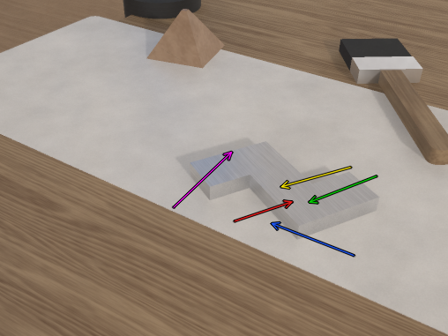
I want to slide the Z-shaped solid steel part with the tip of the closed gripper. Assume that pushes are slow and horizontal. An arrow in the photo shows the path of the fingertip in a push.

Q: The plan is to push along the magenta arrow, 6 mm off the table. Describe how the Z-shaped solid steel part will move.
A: It slides, and turns clockwise by about 35° (seen from above).
